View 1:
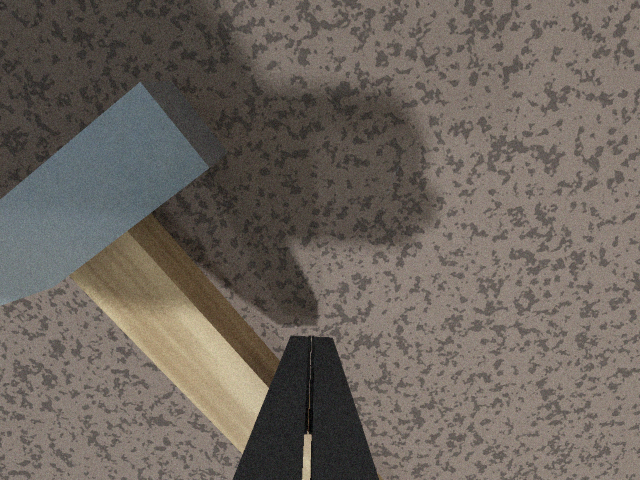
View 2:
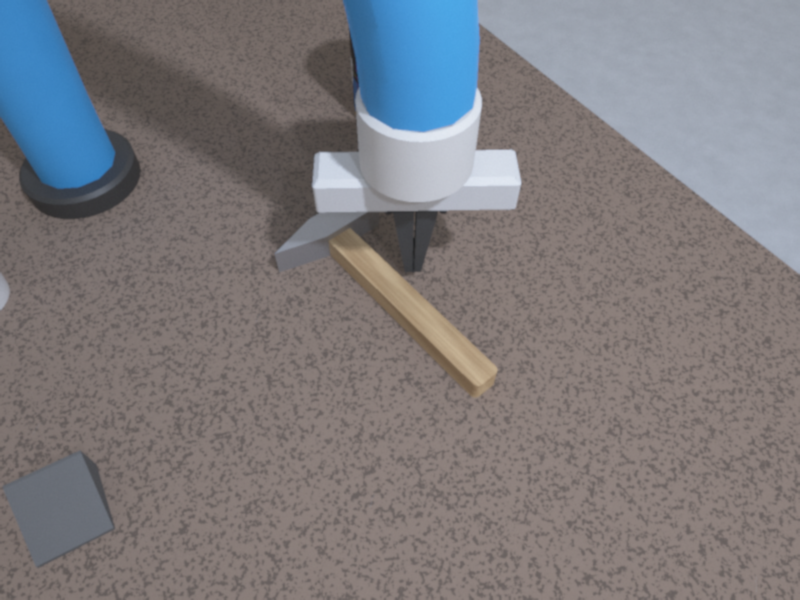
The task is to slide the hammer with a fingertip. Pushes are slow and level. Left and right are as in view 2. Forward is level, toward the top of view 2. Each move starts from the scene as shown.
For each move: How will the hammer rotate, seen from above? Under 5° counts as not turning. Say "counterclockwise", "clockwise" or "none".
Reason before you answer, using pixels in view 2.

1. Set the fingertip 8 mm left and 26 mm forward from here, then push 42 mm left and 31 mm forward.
Center of mass: (341, 236)
Path: (401, 241) to (348, 211)
Looking along the push, its line passes 24 mm right of the center of mass.
Pushing on the right turns it counterclockwise.
Answer: counterclockwise

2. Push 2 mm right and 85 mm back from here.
Center of mass: (341, 236)
Path: (412, 268) to (417, 371)
Looking along the push, its line passes 53 mm left of the center of mass.
Pushing on the left turns it clockwise.
Answer: clockwise

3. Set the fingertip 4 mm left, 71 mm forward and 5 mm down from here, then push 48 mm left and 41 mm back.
Center of mass: (341, 236)
Path: (407, 202) to (344, 241)
Looking along the push, its line passes 1 mm left of the center of mass.
That leaves almost no lever to turn it.
Answer: none

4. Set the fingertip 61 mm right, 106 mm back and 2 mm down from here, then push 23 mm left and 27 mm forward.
Center of mass: (341, 236)
Path: (510, 403) to (472, 365)
The line of the push goes through the center of mass.
That leaves almost no lever to turn it.
Answer: none

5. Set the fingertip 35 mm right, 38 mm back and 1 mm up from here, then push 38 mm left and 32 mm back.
Center of mass: (341, 236)
Path: (464, 310) to (410, 350)
Looking along the push, its line passes 109 mm left of the center of mass.
Pushing on the left turns it clockwise.
Answer: clockwise

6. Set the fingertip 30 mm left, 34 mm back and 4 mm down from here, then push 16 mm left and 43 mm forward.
Center of mass: (341, 236)
Path: (370, 310) to (350, 262)
The line of the push goes through the center of mass.
The fingertip meets that side 70° from head-on, so it slides along it, and the force ends up right of the center of mass.
That turns it counterclockwise.
Answer: counterclockwise
